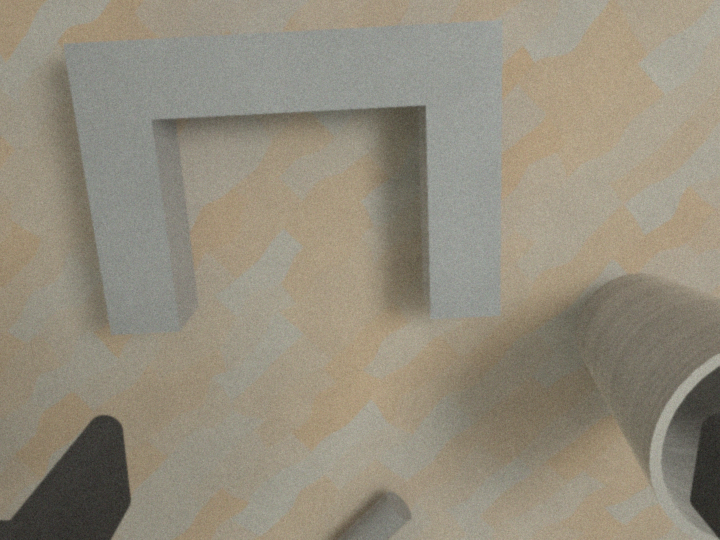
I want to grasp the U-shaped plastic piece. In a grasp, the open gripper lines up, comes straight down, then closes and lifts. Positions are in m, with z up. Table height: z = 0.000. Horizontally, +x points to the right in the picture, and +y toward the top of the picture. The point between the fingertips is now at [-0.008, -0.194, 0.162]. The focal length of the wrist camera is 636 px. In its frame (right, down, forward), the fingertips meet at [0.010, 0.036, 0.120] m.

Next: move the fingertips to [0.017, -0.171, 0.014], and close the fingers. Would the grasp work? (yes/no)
yes

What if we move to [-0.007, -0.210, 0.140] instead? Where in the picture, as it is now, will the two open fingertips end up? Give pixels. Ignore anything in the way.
[174, 472] and [641, 470]
